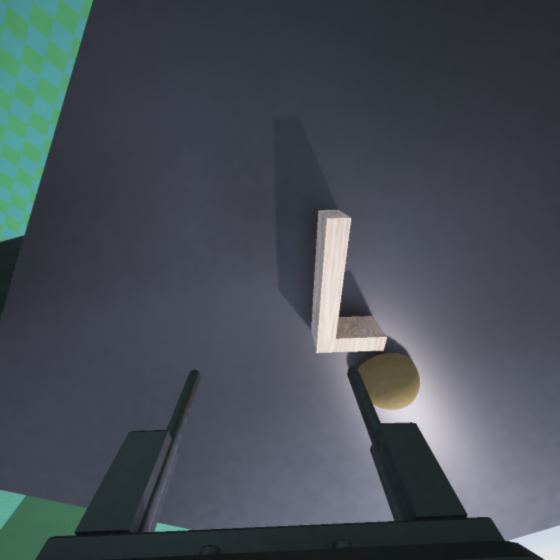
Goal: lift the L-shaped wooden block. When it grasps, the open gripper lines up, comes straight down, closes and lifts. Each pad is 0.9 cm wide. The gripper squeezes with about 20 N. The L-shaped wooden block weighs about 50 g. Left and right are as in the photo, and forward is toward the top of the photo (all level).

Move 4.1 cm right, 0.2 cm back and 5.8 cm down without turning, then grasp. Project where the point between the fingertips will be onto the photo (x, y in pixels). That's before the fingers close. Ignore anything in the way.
[324, 312]

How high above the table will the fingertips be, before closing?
3.3 cm

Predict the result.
The fingers miss it, and close on air.

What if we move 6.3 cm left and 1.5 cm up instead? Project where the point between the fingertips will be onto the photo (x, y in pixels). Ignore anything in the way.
[147, 400]

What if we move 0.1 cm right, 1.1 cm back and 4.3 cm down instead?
[275, 334]

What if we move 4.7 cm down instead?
[274, 320]

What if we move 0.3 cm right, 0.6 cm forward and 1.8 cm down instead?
[278, 341]
